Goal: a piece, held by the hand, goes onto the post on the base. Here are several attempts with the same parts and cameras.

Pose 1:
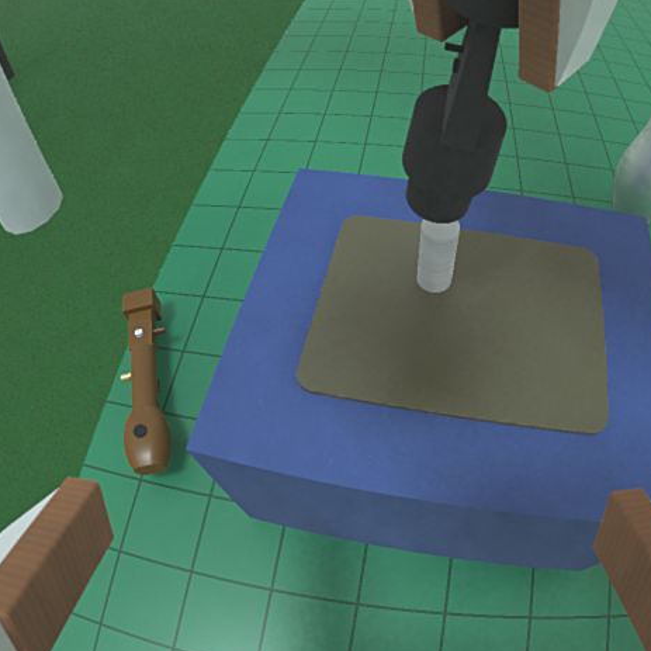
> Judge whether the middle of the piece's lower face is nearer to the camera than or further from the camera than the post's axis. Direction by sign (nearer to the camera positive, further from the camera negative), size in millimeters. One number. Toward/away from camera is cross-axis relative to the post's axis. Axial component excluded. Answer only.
2.9
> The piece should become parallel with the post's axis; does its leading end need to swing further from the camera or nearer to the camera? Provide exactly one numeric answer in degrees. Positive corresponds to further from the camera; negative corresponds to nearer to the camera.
-8
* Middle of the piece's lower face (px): x=437, y=197
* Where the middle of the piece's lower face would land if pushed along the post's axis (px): x=434, y=232

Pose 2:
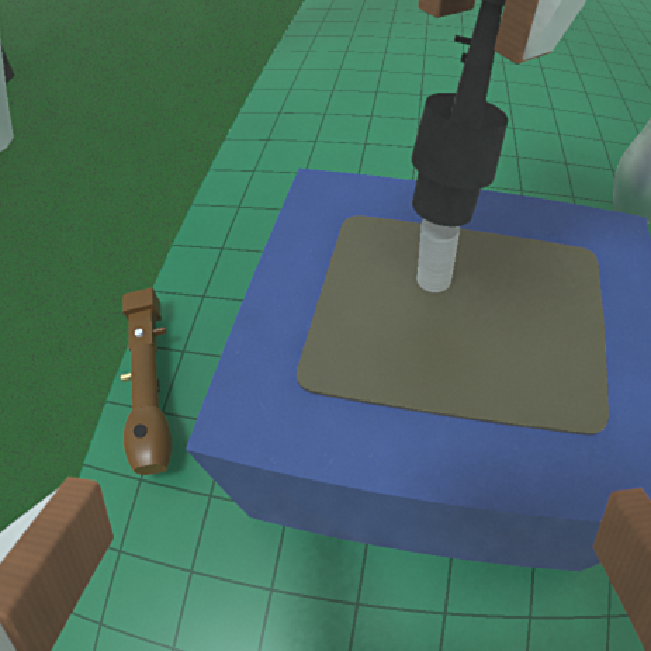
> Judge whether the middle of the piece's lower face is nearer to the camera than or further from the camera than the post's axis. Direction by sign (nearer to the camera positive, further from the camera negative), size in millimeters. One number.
0.2
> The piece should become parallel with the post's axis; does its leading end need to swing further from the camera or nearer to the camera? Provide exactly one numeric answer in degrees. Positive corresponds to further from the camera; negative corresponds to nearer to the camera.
11
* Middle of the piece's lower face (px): x=442, y=208
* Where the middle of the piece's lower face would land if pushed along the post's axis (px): x=440, y=226

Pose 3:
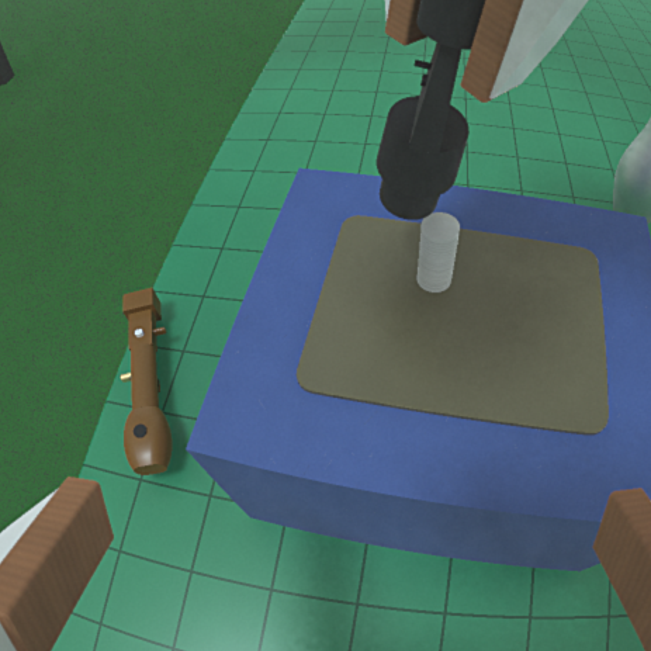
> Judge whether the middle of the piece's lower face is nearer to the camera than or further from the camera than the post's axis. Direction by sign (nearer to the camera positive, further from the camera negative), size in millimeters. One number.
-8.5
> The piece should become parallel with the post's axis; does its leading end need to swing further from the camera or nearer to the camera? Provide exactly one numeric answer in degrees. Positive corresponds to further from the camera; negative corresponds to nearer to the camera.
-7
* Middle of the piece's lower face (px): x=408, y=197
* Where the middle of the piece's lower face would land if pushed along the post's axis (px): x=407, y=202

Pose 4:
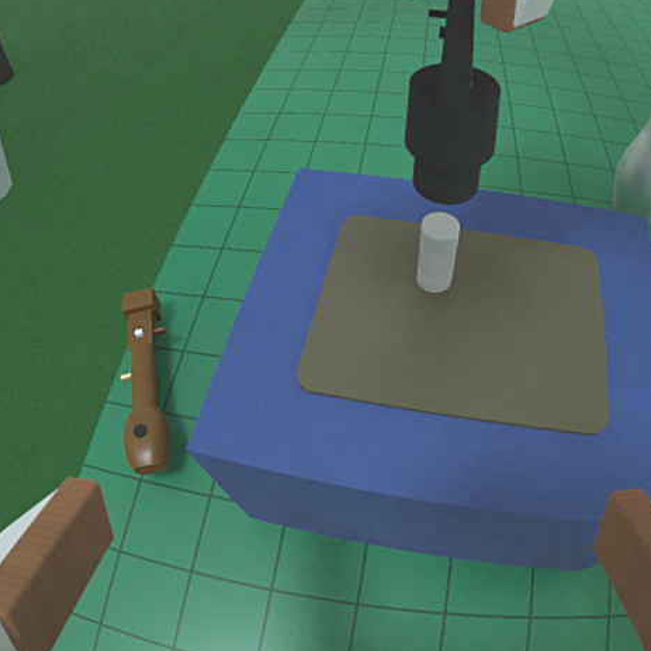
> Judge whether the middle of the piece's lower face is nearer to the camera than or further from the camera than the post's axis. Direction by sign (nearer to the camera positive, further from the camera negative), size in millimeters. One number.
0.0
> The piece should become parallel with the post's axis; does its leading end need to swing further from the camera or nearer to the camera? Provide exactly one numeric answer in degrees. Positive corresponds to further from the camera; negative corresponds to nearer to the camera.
0
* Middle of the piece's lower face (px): x=445, y=183
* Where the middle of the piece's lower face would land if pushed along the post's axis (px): x=440, y=225

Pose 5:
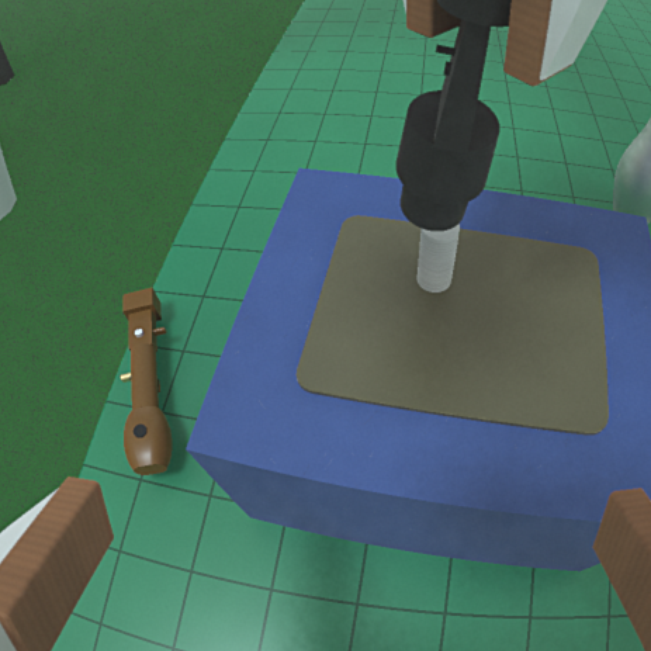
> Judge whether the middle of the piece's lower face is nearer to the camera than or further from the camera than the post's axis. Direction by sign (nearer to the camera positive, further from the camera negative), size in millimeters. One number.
5.0
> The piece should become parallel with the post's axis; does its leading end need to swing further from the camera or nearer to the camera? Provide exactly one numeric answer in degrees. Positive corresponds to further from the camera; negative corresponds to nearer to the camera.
-5
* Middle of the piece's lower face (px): x=432, y=206
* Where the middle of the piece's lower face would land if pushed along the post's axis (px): x=429, y=237

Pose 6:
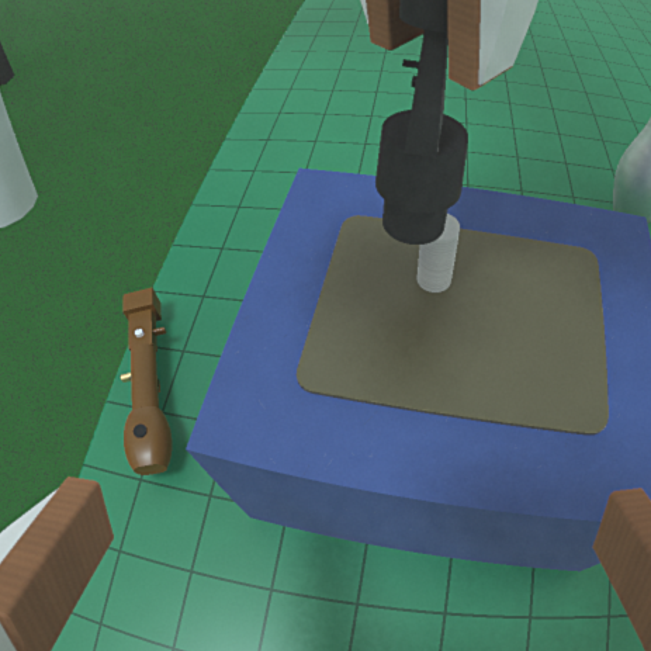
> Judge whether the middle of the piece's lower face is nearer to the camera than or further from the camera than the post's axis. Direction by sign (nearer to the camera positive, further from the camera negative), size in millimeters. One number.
3.8
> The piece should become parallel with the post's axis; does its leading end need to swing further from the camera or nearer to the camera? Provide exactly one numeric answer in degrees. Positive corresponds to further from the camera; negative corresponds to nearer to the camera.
4
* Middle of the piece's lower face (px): x=413, y=223
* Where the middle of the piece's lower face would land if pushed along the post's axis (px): x=412, y=232

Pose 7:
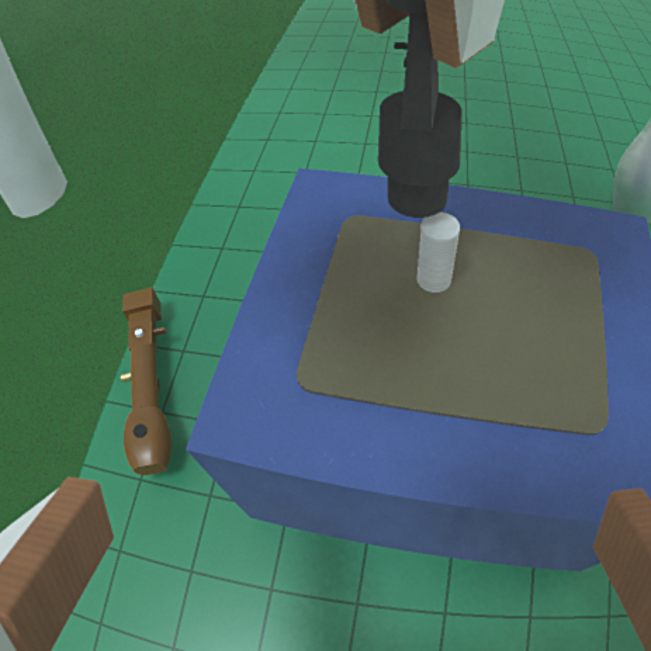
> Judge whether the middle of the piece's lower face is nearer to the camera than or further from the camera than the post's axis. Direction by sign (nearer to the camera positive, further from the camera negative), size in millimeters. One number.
-6.6
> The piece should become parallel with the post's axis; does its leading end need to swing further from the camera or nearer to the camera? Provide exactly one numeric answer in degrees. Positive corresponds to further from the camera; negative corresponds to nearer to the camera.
3
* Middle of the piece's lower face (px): x=417, y=198
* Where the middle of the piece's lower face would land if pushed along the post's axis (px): x=416, y=207

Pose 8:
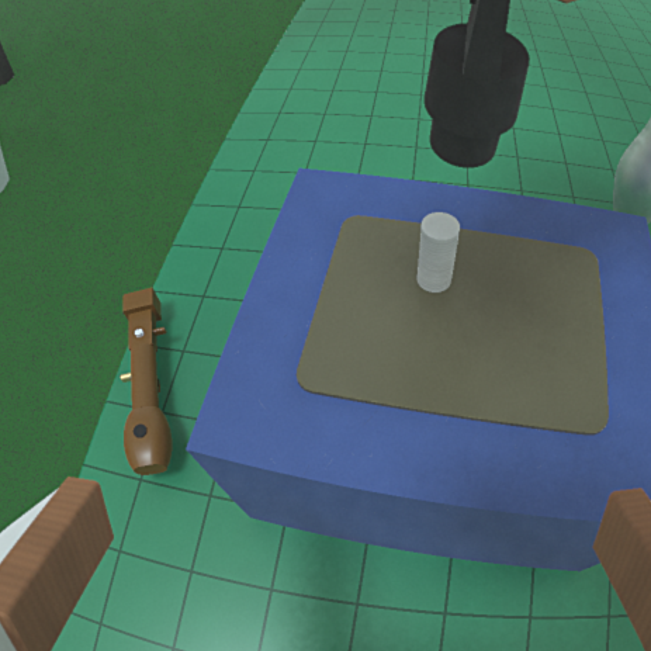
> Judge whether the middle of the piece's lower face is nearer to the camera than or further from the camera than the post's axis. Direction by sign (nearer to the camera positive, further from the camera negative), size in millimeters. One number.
-4.4
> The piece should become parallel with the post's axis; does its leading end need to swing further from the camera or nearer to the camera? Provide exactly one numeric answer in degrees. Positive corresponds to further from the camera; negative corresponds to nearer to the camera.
-10
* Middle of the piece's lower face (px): x=462, y=143
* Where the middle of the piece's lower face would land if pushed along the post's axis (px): x=453, y=216
